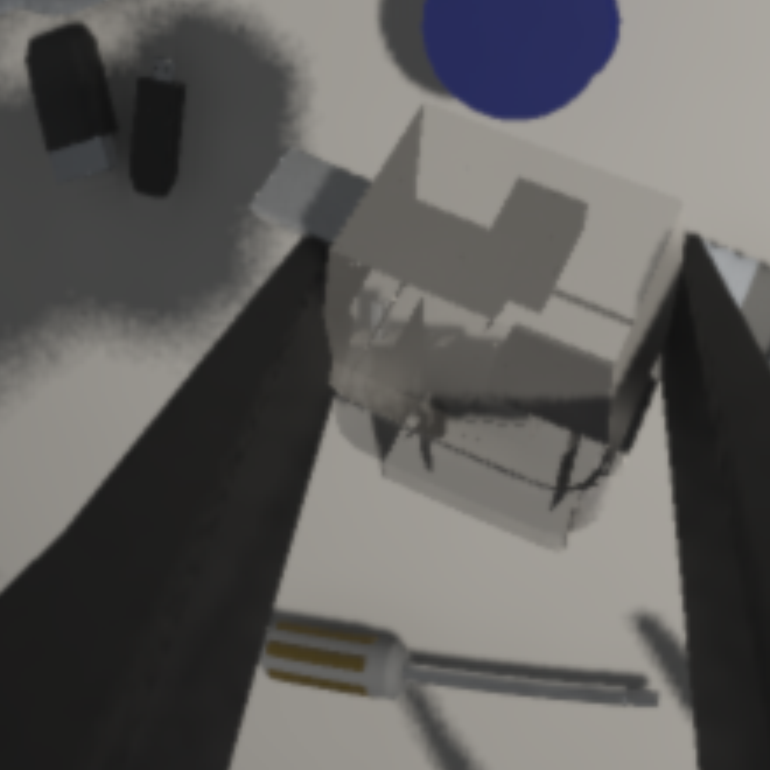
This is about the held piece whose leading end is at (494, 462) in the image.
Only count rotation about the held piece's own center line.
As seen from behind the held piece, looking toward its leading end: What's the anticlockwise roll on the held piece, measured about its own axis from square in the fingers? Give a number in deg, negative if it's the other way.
-20
